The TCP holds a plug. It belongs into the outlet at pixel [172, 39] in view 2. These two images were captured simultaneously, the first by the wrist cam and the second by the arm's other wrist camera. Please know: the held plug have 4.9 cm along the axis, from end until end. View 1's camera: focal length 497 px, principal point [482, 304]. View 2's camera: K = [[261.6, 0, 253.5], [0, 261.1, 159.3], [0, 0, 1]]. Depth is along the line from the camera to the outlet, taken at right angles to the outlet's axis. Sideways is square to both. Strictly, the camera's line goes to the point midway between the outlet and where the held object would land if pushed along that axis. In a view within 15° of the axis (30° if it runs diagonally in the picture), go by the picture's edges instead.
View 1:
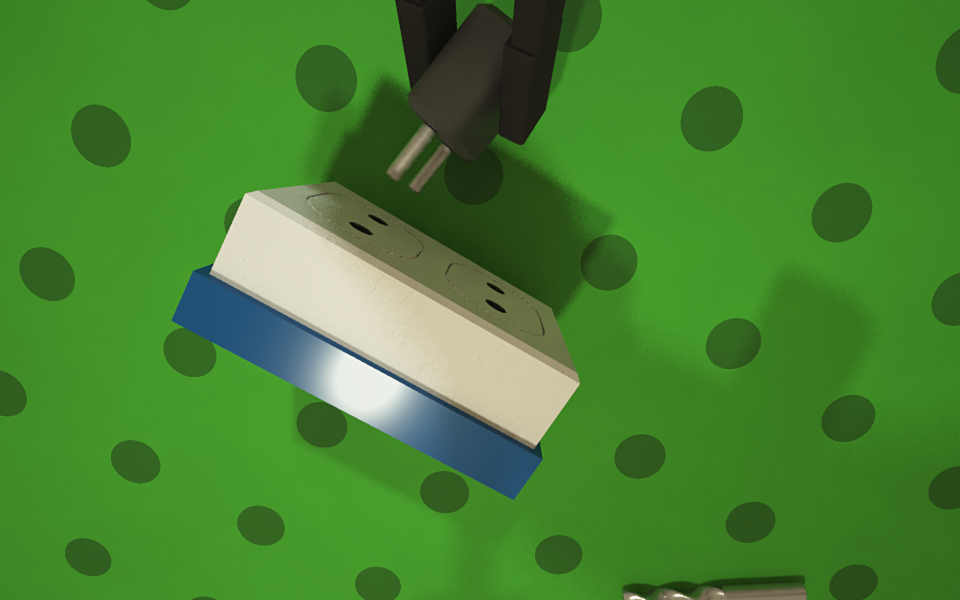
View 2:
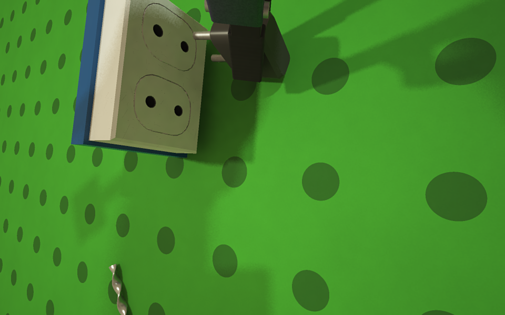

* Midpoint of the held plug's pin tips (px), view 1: [402, 184]
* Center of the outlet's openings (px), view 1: [370, 224]
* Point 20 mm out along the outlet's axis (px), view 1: [405, 156]
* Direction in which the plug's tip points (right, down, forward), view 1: [-0.64, 0.75, 0.14]
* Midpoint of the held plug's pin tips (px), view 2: [204, 47]
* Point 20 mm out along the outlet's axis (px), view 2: [197, 31]
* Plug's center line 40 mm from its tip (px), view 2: [263, 47]
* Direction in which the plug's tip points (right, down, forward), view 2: [-0.86, -0.21, 0.47]
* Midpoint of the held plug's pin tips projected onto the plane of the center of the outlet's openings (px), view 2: [189, 51]
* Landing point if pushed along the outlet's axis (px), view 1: [383, 219]

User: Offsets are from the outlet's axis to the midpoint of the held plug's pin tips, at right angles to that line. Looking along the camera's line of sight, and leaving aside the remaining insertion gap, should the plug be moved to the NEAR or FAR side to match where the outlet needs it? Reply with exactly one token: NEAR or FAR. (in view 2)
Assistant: NEAR

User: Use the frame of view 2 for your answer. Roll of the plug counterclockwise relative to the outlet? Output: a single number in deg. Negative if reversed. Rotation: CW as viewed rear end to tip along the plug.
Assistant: -15

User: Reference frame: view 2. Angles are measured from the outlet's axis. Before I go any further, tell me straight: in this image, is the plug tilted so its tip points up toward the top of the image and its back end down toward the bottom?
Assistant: Yes

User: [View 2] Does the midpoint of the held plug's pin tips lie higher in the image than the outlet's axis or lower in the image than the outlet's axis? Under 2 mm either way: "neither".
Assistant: Lower

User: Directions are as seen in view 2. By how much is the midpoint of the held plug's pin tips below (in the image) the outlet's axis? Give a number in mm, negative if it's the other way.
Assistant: 8.8

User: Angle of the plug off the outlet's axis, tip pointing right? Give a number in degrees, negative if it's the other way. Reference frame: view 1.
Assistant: -10

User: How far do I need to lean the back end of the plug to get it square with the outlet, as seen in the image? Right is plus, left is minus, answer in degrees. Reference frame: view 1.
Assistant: -10°
